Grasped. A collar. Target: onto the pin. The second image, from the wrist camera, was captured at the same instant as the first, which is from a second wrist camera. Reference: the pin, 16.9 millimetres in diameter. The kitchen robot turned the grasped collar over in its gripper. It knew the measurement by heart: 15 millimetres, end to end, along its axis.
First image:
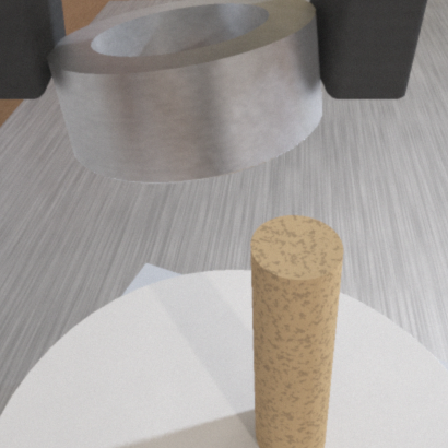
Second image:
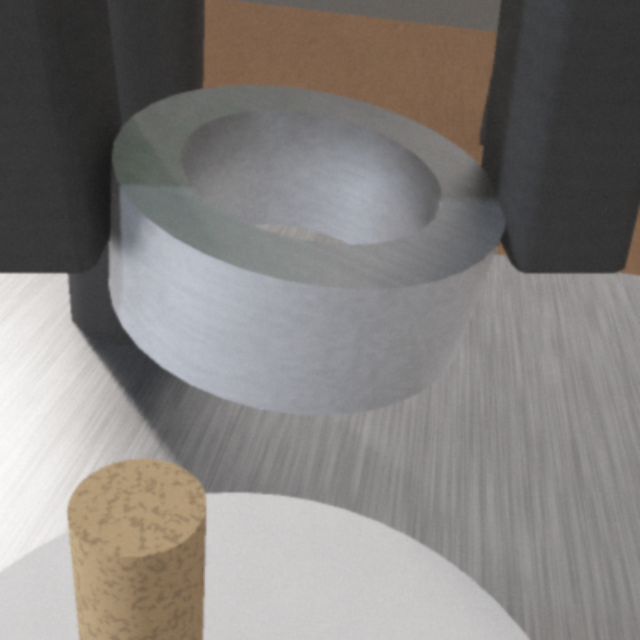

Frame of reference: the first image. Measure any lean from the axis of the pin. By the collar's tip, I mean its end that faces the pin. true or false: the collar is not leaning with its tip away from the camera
true
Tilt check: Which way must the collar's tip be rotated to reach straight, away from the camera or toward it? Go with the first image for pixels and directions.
The tip must be rotated 7.0° away from the camera.
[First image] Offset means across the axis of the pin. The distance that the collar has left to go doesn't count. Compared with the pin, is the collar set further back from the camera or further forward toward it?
Further forward
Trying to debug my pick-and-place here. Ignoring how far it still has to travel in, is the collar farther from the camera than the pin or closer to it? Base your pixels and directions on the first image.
Closer
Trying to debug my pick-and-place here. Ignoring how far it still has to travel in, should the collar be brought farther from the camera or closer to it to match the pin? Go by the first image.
Farther
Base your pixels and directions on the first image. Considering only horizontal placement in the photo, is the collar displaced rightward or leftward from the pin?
It's displaced leftward.
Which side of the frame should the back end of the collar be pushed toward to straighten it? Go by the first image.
Right
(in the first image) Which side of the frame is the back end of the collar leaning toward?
Left
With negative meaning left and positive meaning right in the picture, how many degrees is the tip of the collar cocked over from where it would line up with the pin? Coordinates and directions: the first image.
5.6°
